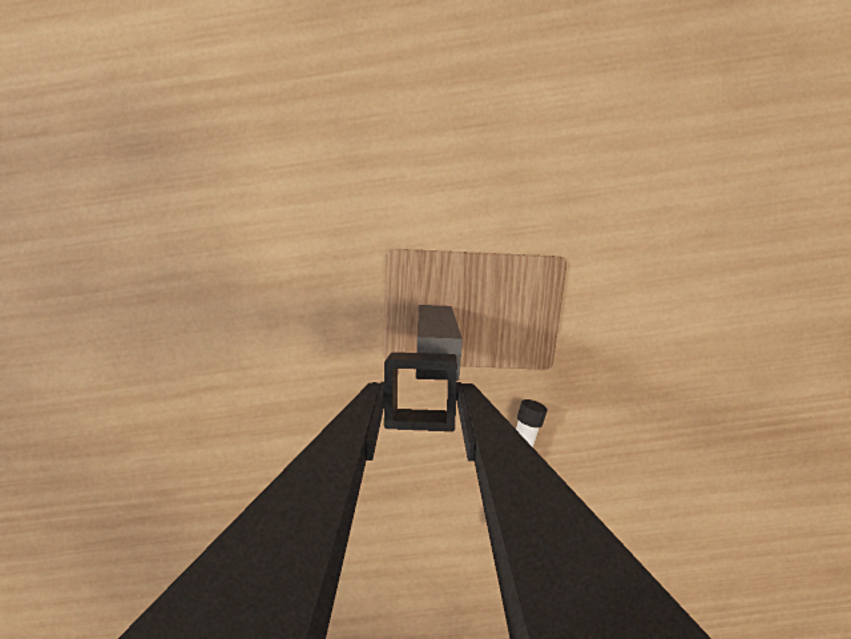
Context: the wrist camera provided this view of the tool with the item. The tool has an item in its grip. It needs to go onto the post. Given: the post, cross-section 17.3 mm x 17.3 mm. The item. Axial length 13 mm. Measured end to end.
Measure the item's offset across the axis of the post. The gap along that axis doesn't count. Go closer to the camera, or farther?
Closer.
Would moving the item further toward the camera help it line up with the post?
Yes
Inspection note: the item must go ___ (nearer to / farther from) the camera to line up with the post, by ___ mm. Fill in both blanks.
Nearer to, 8.2 mm
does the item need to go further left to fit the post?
no
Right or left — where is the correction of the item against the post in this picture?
Right
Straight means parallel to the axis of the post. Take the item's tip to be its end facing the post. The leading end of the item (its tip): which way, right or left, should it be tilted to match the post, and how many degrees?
Left, 3.7°
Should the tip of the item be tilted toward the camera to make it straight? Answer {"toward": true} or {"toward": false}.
{"toward": true}
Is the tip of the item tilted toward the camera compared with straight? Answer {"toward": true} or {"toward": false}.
{"toward": false}
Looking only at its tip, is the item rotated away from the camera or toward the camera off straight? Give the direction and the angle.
Away from the camera, 7.9°
